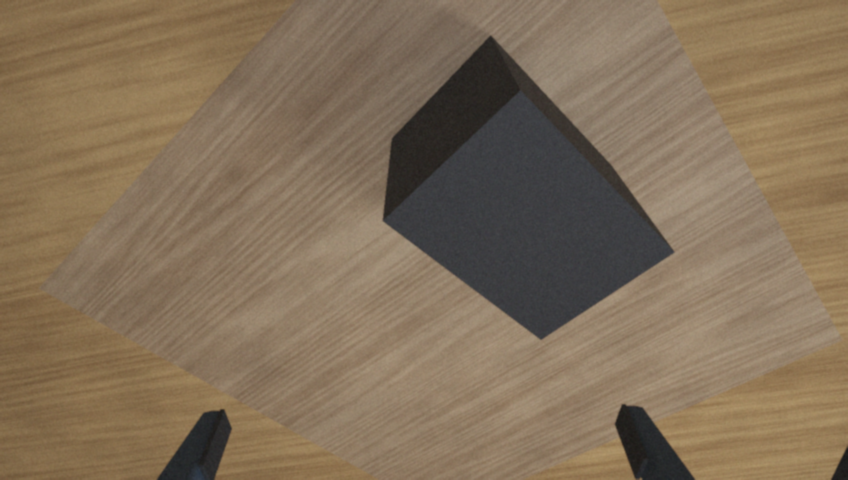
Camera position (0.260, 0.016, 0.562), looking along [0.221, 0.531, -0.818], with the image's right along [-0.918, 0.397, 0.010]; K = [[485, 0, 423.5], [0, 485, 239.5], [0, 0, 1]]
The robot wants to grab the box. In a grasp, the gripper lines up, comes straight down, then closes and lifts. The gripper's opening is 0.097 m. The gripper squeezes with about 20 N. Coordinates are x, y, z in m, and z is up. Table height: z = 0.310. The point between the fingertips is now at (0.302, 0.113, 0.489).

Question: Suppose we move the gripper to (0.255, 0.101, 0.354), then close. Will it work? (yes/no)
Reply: no

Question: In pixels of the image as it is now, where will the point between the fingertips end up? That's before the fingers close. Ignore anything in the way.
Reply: (506, 109)

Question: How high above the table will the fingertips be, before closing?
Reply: 0.044 m
